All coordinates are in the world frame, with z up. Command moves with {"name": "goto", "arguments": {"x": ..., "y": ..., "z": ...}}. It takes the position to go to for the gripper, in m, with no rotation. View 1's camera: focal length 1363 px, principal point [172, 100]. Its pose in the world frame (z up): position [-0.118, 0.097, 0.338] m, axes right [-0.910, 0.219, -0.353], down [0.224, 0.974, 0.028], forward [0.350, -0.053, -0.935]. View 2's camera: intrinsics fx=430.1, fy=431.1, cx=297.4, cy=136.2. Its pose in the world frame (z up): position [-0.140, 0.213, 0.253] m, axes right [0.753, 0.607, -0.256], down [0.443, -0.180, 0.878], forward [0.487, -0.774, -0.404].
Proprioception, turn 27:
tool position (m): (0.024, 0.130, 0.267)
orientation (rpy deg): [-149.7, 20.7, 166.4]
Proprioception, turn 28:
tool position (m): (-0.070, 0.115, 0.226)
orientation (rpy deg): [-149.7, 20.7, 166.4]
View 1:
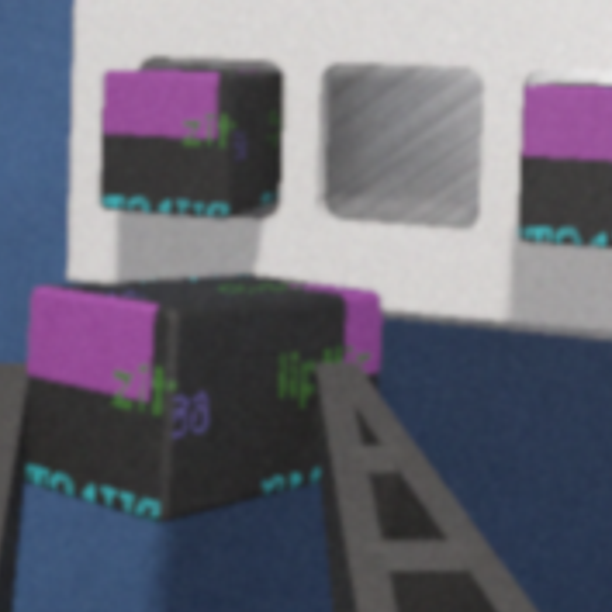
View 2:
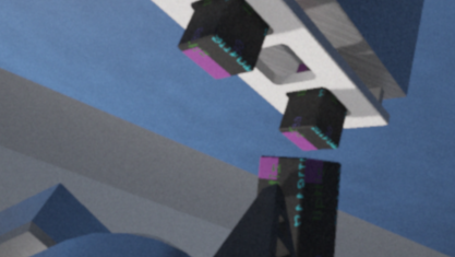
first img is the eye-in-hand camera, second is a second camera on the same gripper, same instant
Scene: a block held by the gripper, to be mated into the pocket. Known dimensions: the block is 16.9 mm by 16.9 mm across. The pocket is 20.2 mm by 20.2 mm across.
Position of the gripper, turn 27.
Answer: (0.024, 0.130, 0.267)
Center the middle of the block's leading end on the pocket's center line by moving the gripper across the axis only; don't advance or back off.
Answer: {"name": "goto", "arguments": {"x": -0.076, "y": 0.096, "z": 0.226}}
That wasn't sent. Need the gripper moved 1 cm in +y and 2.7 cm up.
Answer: {"name": "goto", "arguments": {"x": -0.070, "y": 0.125, "z": 0.253}}
